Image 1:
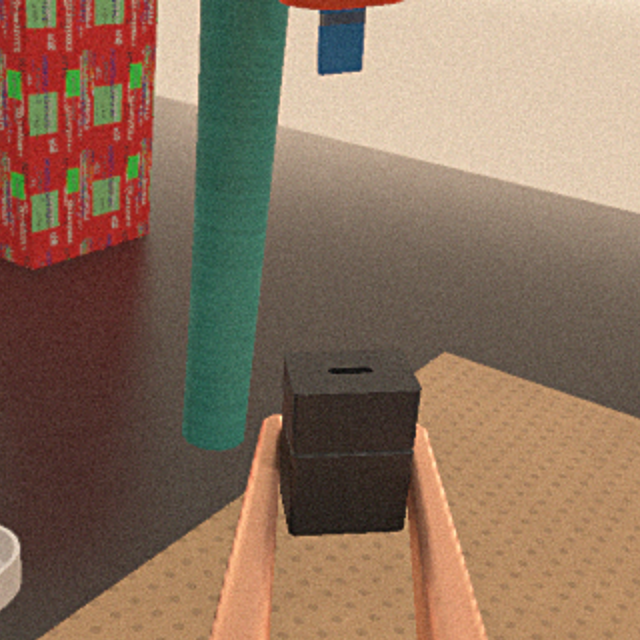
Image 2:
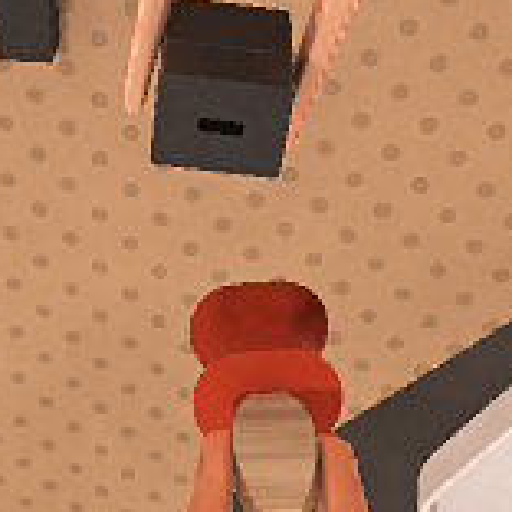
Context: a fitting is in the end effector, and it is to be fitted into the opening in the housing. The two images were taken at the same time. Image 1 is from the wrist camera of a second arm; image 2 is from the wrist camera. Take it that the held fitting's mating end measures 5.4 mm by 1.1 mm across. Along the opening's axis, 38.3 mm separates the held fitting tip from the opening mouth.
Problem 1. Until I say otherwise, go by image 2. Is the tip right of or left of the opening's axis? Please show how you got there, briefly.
Tip at [254, 295], opening at [221, 127]
Gap along the axis ≈ 38.3 mm
Pushed straight in, it lands at [252, 127]
Its miss has a component of 31.6 px right
Scale that way ≈ 7.79 px/mm
Offset = 31.6 / 7.79 = 4.1 mm
=> right
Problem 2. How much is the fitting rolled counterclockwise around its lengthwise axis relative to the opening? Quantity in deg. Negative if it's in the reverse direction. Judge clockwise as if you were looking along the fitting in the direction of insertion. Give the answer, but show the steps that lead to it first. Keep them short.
Across its tip, its midline runs from [229, 297] to [279, 294]
Matched to the opening, that would run from [229, 293] to [278, 298]
So it's rolled about 10° counterclockwise
=> 10
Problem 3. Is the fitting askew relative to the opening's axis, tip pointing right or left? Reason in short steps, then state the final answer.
Tip at [254, 295]
30 mm back along its center line: [272, 444]
If it were straight, that would be at [256, 473]
The difference has a component of 16.2 px right
At about 10.63 px/mm, that's 16.2 / 10.63 = 1.5 mm
Its back end leans asin(1.5 / 30) = 3° that way, so its tip points left
=> left
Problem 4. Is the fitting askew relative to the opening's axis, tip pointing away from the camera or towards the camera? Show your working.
If it were straight, the fitting would be seen about 34° from end-on
It's seen about 28° from end-on
Its back end leans 34 - 28 = 6° towards the camera, so its tip points away from the camera
=> away
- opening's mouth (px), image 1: [350, 370]
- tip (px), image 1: [339, 72]
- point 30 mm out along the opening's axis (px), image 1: [367, 146]
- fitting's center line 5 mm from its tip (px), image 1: [341, 24]
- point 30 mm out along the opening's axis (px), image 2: [218, 254]
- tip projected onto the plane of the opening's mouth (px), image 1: [322, 373]
